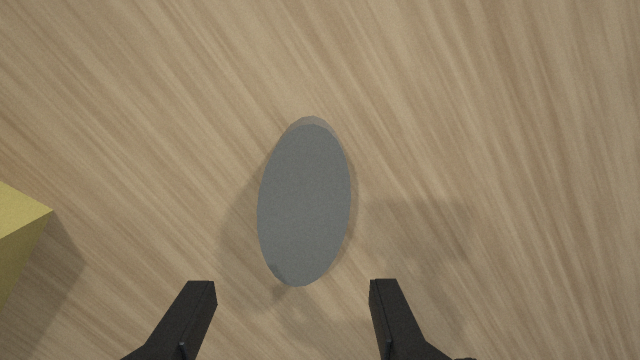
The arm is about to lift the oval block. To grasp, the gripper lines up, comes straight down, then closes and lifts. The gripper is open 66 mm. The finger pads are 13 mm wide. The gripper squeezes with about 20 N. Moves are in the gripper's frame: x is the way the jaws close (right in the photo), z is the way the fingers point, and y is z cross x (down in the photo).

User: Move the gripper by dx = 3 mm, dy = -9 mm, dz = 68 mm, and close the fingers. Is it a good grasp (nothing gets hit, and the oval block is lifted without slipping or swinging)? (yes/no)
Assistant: yes

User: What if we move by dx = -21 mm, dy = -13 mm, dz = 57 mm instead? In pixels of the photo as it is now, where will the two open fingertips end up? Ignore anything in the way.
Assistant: (207, 205) and (318, 205)

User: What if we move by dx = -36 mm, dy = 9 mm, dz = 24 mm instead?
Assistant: (163, 273) and (290, 271)

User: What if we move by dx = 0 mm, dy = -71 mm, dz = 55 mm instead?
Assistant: (232, 108) and (359, 108)

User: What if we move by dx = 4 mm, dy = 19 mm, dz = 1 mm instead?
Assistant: (231, 322) and (374, 321)

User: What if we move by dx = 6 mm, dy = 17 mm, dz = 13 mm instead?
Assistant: (241, 298) and (374, 297)

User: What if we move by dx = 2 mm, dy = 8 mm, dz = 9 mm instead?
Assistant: (228, 291) and (368, 289)

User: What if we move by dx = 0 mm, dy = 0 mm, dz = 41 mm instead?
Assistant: (239, 239) and (356, 238)
